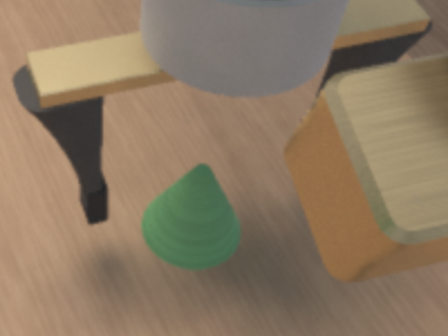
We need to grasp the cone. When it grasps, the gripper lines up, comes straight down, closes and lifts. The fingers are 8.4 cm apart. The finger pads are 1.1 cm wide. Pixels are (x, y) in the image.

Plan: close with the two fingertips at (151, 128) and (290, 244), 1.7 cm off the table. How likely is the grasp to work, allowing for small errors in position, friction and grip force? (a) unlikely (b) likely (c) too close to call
a
